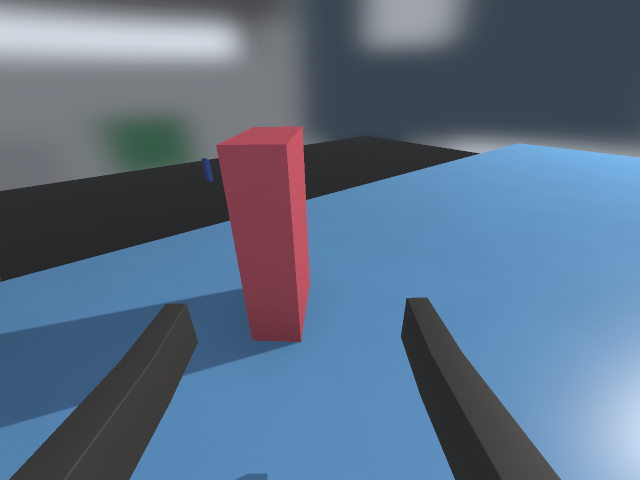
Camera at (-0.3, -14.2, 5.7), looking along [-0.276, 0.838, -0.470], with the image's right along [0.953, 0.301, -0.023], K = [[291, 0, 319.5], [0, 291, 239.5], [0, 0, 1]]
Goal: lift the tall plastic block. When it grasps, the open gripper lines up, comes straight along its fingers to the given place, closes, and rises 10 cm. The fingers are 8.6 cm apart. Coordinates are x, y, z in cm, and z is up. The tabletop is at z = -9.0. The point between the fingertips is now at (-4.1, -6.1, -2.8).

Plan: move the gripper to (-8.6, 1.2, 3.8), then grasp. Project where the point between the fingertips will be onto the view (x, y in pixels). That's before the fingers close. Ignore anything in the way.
(261, 124)

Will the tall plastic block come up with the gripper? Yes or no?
Yes
